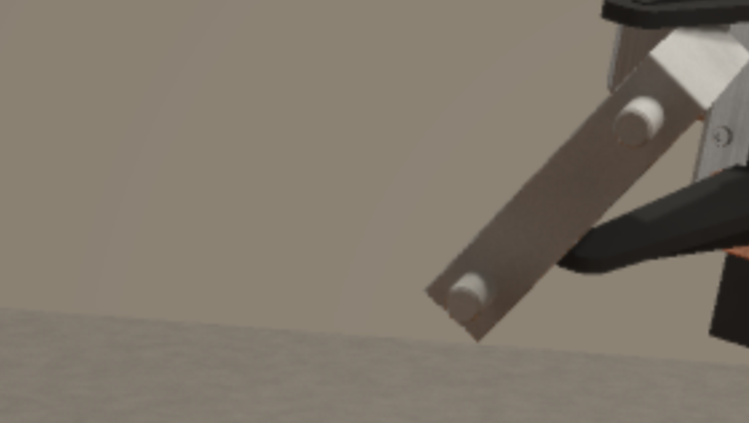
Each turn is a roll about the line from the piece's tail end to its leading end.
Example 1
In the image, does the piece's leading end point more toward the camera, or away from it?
toward
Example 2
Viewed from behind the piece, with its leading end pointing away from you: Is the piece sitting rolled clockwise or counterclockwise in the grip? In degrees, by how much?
32° counterclockwise
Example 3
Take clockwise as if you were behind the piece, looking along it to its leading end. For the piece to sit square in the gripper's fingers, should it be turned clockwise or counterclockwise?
clockwise
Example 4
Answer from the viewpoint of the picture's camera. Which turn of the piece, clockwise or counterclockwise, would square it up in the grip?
counterclockwise
